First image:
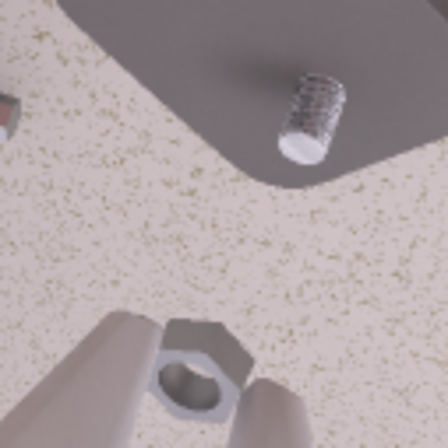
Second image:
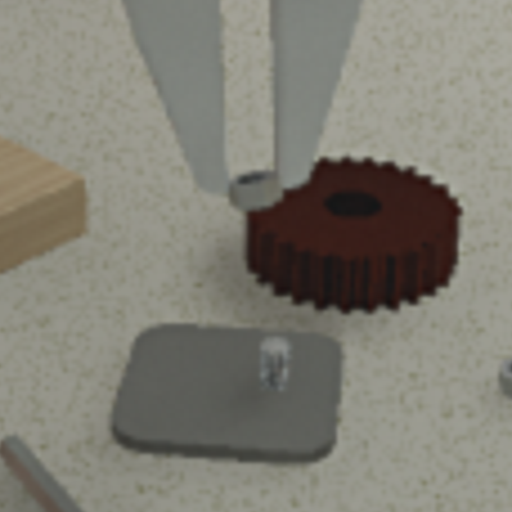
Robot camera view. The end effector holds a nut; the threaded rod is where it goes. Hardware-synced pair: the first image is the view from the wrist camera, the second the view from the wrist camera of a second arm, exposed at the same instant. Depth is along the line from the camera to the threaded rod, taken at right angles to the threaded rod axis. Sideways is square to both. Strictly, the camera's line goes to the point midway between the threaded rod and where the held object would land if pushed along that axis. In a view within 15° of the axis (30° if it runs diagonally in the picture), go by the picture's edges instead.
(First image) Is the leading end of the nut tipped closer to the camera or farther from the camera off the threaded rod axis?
Farther

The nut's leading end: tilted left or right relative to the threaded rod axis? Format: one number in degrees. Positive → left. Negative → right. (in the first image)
-5

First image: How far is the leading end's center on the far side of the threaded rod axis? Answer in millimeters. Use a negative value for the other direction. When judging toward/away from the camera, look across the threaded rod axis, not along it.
-4.3

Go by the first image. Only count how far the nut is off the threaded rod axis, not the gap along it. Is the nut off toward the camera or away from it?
toward

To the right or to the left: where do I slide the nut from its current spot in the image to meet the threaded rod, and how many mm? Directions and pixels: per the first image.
To the right, 2.5 mm
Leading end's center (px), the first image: (205, 353)
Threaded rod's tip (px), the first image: (301, 149)
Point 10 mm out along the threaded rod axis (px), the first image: (278, 214)
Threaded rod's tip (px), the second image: (275, 345)
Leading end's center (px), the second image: (256, 202)
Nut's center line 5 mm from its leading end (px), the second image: (252, 178)
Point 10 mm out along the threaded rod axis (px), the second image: (276, 304)
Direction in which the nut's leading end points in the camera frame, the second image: [0.21, 0.91, 0.37]
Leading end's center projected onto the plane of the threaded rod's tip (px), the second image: (255, 337)
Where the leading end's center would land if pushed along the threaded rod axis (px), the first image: (289, 121)
